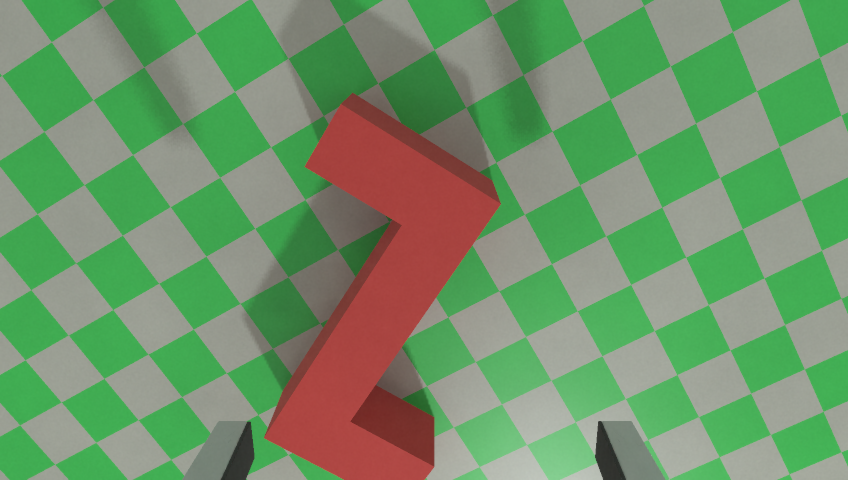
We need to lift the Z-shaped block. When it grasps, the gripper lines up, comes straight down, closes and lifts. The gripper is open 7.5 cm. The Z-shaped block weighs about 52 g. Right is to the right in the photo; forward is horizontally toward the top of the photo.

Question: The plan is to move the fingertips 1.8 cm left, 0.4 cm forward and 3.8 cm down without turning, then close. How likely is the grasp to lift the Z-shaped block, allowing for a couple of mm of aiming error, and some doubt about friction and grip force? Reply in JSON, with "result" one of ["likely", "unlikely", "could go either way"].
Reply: {"result": "likely"}

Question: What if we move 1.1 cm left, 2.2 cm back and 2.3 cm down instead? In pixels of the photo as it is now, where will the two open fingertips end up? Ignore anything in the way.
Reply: (241, 456) and (527, 456)

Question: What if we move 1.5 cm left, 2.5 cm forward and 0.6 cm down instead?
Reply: (182, 323) and (529, 322)

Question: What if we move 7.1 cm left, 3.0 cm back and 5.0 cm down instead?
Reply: (70, 421) and (314, 421)

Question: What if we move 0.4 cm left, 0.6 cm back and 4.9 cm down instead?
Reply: (284, 355) and (540, 354)
